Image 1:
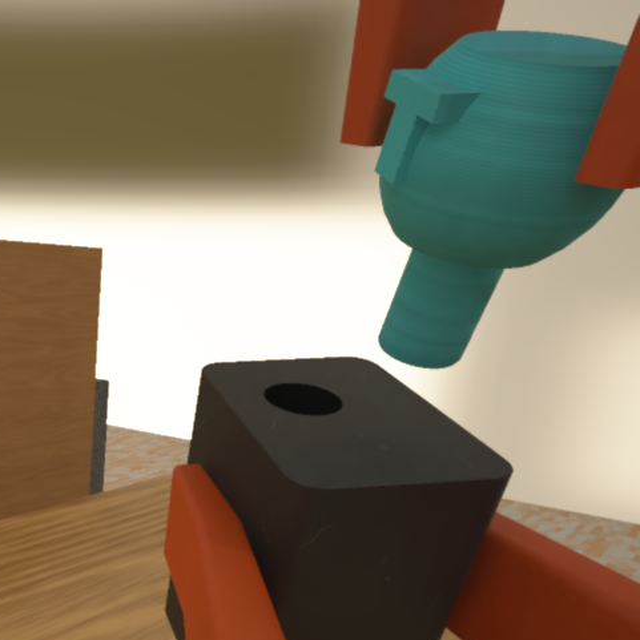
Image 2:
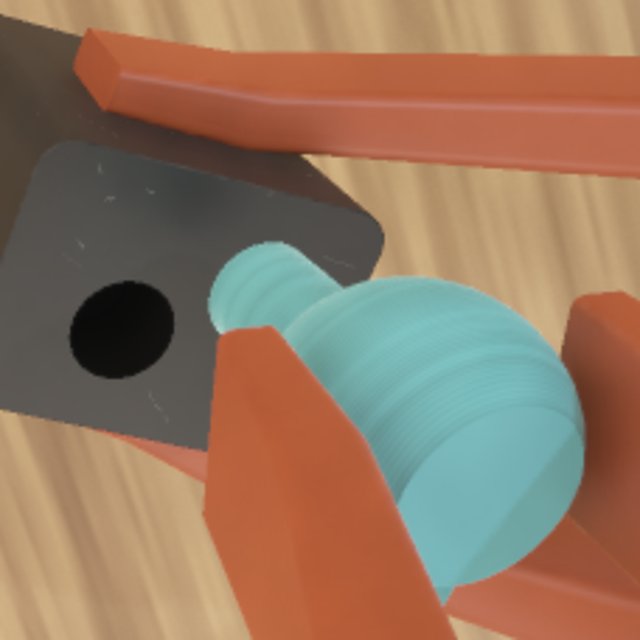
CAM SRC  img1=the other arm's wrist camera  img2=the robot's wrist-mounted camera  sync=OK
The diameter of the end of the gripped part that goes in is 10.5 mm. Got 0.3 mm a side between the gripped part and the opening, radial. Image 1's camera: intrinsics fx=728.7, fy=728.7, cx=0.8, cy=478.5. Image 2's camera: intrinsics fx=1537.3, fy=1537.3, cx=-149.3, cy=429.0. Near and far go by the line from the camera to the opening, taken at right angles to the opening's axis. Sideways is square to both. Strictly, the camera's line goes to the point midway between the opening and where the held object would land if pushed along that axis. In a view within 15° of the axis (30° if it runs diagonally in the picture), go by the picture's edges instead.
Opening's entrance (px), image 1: (302, 398)
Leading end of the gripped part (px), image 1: (417, 348)
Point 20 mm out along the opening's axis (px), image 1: (334, 264)
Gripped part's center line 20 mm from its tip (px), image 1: (482, 201)
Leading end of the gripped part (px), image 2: (257, 290)
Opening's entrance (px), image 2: (122, 330)
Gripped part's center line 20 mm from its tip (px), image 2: (373, 395)
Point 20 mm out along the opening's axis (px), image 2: (183, 424)
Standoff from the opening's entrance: 10.1 mm
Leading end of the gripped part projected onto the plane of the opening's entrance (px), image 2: (221, 250)
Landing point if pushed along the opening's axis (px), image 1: (396, 415)
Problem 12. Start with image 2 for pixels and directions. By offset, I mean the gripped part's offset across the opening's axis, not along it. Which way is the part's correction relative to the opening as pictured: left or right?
Left
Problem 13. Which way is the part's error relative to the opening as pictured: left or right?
Right
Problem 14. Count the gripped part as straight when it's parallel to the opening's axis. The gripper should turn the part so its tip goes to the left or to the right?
So the tip goes to the right.
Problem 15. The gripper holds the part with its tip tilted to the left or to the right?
The tip is tilted to the left.
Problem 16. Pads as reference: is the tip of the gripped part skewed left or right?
Left
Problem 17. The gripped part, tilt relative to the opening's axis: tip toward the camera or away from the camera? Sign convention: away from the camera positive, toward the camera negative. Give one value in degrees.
-8.2
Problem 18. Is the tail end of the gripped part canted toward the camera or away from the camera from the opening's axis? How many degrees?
Away, 8.2 degrees
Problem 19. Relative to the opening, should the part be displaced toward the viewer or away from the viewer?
Away from the viewer
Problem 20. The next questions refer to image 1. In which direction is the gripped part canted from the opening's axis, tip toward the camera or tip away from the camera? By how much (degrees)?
Away, 8.3 degrees
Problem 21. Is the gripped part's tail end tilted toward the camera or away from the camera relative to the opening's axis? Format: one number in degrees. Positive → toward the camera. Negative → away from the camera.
8.3
